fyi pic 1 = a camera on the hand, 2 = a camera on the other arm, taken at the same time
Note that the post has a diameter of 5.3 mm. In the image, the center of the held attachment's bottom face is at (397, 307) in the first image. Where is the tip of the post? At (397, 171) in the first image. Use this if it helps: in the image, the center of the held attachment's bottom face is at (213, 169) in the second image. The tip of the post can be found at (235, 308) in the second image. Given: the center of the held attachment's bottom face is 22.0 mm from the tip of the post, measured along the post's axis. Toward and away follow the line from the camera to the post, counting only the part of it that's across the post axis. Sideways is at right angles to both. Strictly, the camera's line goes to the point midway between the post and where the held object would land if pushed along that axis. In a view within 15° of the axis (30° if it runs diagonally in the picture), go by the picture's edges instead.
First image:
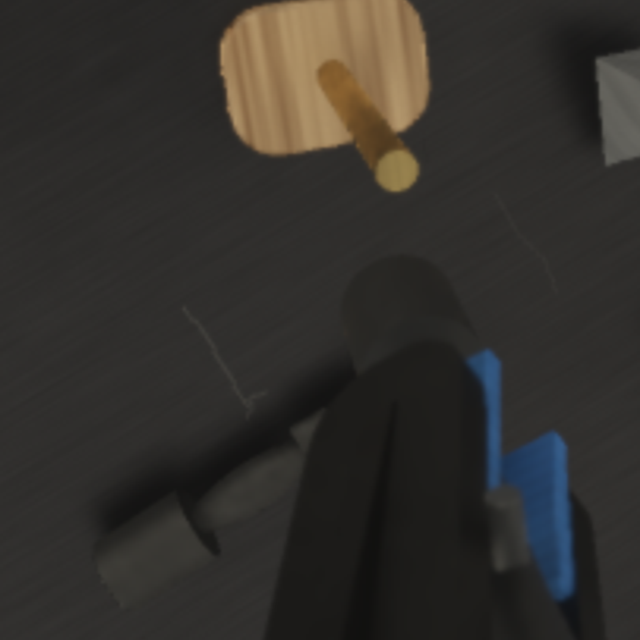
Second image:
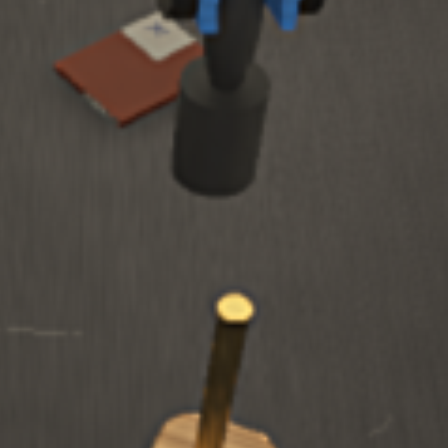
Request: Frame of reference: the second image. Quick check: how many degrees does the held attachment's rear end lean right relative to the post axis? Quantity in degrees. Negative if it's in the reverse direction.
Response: -0.7
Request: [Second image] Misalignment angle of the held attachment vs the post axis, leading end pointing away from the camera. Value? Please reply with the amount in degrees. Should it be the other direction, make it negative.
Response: -2.5
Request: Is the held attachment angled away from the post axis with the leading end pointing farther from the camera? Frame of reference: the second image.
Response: no
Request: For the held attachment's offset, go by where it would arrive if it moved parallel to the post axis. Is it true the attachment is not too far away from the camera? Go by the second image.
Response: No
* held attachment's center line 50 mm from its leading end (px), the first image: (502, 570)
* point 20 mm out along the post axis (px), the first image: (433, 224)
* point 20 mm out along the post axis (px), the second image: (251, 219)
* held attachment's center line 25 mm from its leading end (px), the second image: (232, 32)
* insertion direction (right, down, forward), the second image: [-0.04, 0.58, 0.82]
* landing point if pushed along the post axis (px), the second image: (197, 268)
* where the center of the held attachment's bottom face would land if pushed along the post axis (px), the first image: (362, 240)
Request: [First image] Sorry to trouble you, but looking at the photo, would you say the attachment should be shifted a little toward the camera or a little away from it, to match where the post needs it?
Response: toward
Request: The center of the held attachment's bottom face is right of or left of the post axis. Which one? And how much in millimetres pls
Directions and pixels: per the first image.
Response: left, 8.1 mm
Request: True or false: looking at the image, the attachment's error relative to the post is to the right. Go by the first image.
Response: False
